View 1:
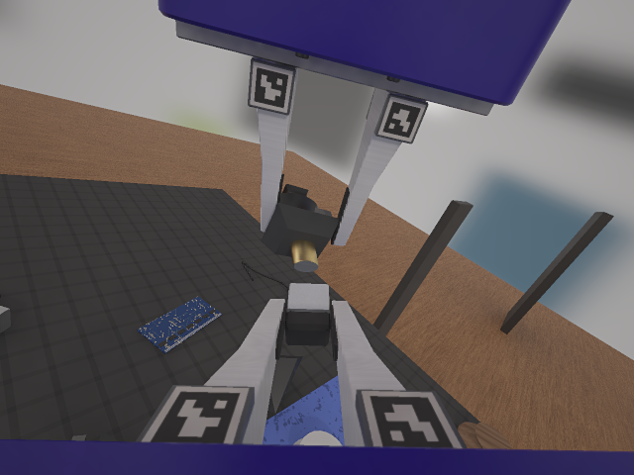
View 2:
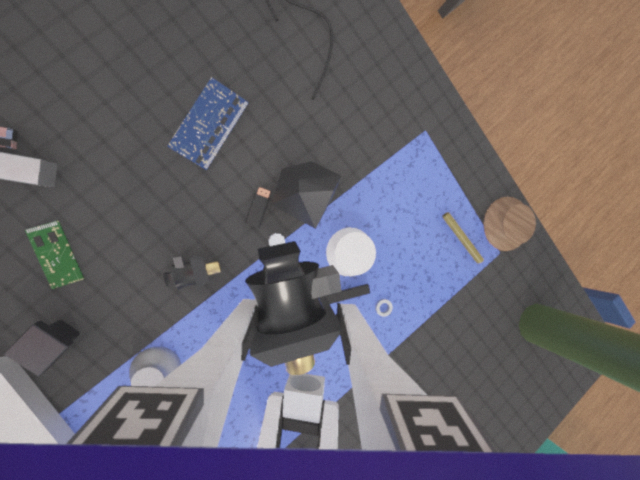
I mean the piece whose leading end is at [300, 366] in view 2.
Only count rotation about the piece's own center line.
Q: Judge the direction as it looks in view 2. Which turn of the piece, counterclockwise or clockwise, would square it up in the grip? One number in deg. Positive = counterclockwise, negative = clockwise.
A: -13
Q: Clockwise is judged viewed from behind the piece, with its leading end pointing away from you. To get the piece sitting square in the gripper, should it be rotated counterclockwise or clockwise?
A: clockwise
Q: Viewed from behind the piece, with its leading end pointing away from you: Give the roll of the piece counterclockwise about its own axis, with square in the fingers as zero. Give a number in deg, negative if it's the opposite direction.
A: 13
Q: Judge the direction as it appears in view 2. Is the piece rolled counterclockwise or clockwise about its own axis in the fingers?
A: counterclockwise
